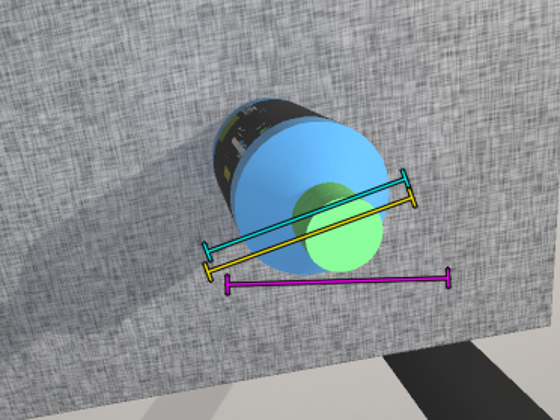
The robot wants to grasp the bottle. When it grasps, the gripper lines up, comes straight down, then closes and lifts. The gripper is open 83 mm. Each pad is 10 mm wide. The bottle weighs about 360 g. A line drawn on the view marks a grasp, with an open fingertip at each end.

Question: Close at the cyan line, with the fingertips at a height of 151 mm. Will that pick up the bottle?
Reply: Yes.
